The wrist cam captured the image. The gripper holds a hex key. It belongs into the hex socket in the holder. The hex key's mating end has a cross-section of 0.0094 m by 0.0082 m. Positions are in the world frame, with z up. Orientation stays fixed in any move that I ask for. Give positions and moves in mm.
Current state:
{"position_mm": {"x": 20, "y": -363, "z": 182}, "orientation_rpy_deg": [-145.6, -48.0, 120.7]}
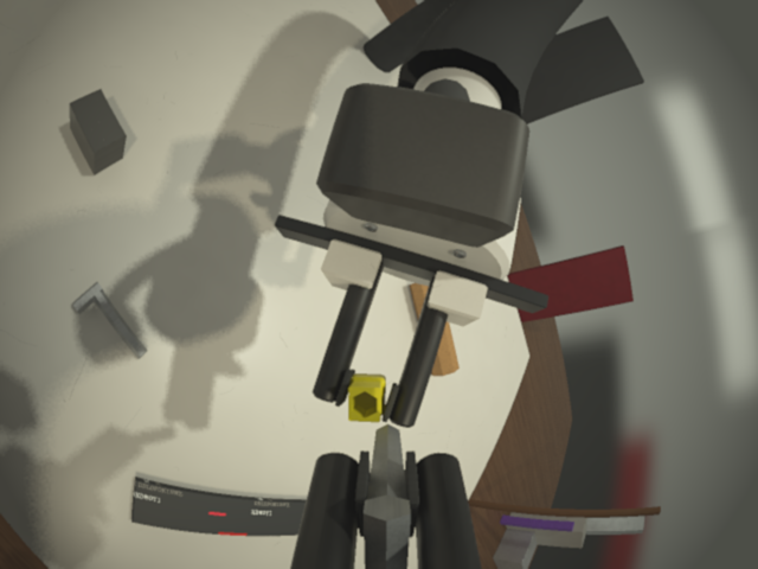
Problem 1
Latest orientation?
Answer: [-145.6, -48.0, 120.7]
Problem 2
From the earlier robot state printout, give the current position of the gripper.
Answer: {"x": 20, "y": -363, "z": 182}
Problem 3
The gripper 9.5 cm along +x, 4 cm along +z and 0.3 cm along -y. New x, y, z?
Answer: {"x": 115, "y": -366, "z": 222}
